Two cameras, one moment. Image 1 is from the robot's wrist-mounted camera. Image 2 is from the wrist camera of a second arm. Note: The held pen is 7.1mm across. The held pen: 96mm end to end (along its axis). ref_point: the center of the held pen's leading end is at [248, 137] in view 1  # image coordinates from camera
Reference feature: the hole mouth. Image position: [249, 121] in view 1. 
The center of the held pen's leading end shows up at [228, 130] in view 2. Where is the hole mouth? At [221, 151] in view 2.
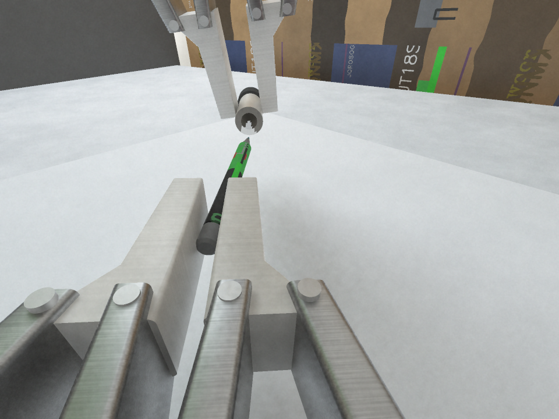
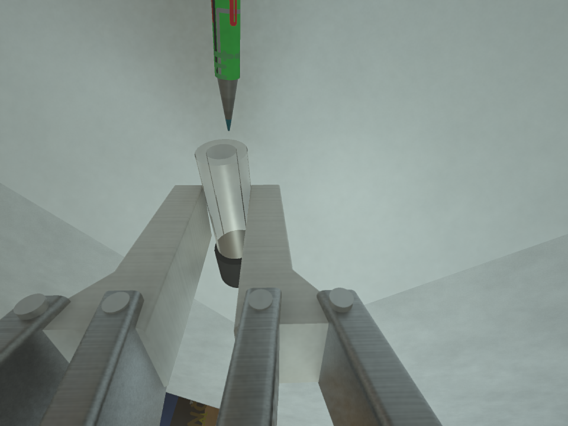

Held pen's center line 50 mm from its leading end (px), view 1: [233, 177]
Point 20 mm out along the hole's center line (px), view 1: [248, 131]
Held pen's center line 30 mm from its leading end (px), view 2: [226, 18]
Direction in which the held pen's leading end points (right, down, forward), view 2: [-0.11, 0.75, 0.65]
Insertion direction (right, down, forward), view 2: [0.00, 0.74, 0.67]
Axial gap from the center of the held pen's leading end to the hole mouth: 2.7 mm
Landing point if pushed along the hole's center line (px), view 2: [229, 138]
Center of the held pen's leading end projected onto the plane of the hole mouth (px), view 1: [248, 136]

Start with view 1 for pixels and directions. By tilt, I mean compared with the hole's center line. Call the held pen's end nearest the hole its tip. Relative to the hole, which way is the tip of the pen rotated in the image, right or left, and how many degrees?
Right, 6 degrees

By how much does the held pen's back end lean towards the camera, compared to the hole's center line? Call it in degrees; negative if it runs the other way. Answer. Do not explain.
-3

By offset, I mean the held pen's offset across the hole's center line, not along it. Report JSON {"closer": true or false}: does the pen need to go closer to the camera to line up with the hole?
{"closer": true}

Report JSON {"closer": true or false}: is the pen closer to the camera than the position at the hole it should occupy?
{"closer": false}

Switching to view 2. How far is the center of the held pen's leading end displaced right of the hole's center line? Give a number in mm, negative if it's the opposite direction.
3.3

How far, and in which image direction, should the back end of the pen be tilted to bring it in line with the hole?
6° to the left

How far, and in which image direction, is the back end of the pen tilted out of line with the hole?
6° to the right

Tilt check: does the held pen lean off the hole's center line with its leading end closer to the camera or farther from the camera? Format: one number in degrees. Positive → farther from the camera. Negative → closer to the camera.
0
